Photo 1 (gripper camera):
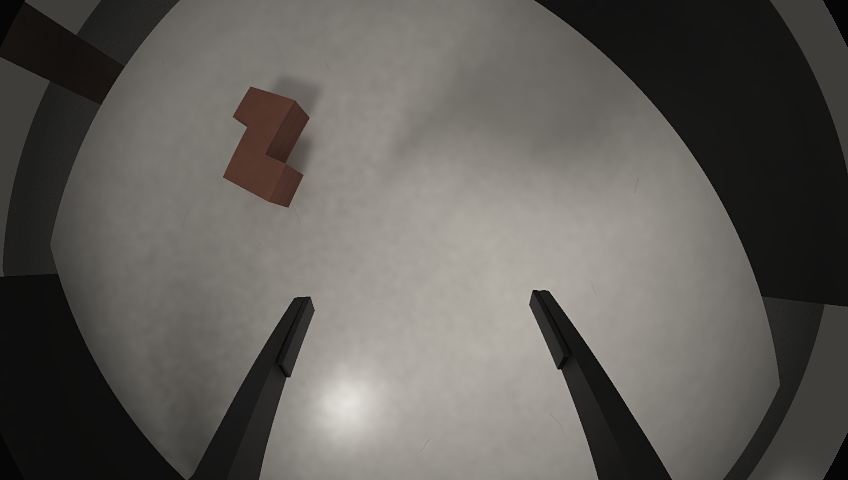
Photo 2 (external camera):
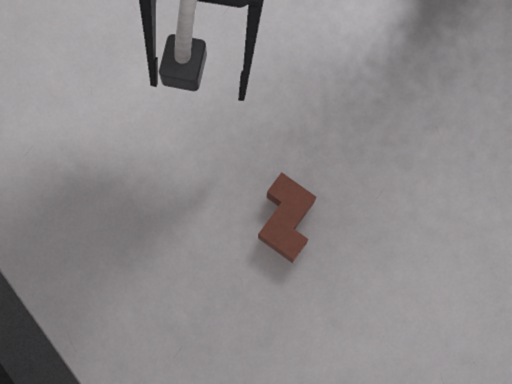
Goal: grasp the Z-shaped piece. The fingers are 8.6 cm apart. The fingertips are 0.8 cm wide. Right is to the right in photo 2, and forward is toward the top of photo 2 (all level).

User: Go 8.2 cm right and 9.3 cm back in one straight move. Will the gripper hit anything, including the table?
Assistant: No
